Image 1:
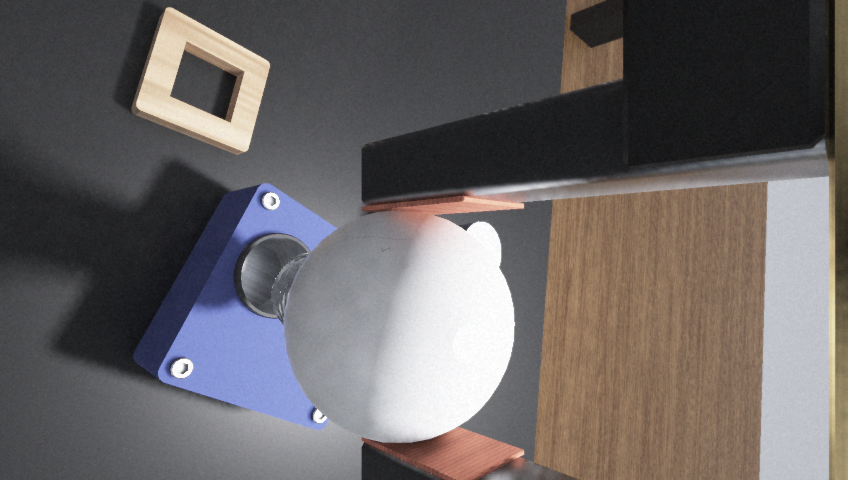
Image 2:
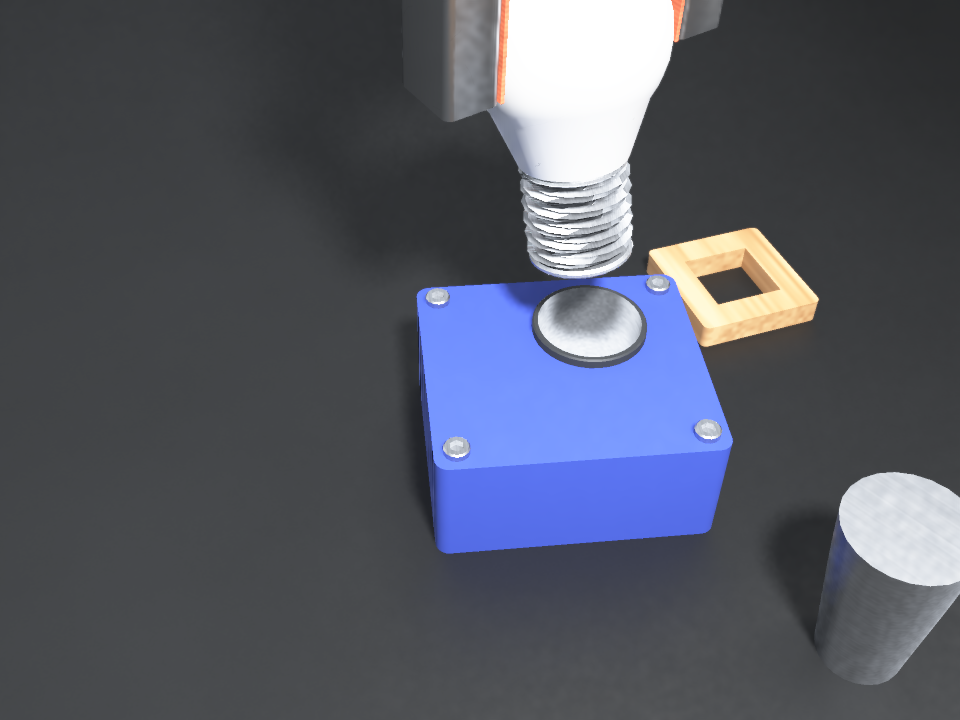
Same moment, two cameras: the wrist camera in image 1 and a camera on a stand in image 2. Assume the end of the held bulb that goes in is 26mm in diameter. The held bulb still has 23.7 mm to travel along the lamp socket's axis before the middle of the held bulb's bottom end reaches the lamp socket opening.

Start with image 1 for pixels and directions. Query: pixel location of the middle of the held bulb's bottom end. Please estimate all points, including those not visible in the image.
(312, 293)
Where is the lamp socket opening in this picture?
(279, 275)
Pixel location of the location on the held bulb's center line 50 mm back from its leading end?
(389, 318)
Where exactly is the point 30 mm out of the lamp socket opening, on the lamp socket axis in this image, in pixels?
(325, 279)
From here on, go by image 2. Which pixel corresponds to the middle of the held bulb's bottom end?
(580, 252)
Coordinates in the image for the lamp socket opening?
(589, 321)
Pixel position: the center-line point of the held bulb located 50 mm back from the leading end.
(565, 54)
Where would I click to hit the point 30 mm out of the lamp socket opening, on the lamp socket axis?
(600, 227)
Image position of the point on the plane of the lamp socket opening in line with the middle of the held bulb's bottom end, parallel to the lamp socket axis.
(573, 325)
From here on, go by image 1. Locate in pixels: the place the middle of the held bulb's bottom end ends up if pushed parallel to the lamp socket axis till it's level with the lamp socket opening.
(277, 289)
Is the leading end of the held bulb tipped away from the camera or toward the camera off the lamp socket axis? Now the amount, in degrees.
away, 10°
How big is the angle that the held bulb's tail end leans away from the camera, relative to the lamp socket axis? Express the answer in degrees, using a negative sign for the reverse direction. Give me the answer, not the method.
-10
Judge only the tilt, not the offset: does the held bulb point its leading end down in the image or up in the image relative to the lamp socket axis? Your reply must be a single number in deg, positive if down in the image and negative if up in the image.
-3
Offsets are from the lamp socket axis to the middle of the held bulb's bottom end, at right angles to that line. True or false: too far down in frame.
True
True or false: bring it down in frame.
False
